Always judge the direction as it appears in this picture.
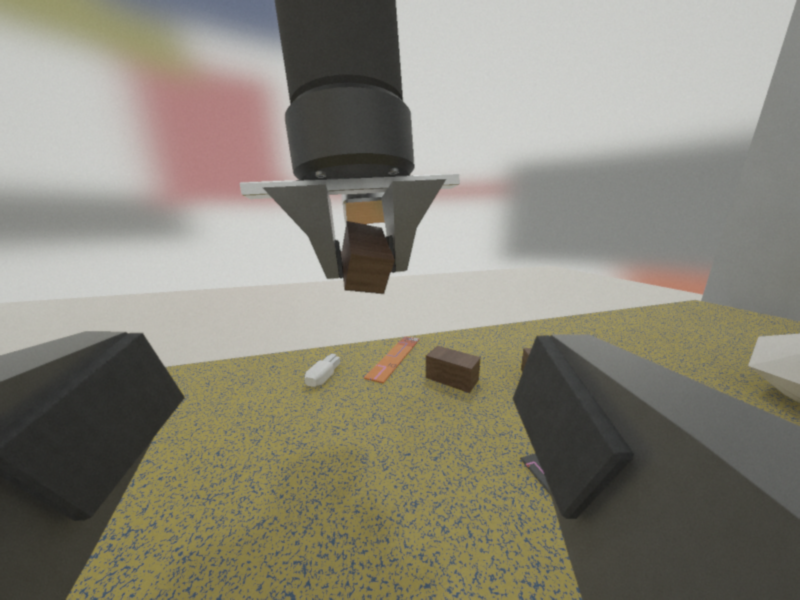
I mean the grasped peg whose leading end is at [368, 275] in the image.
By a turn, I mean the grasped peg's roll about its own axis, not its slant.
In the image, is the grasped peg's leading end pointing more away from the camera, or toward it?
toward
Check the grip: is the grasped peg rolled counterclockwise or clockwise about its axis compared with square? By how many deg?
15° clockwise
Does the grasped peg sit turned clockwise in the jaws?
yes
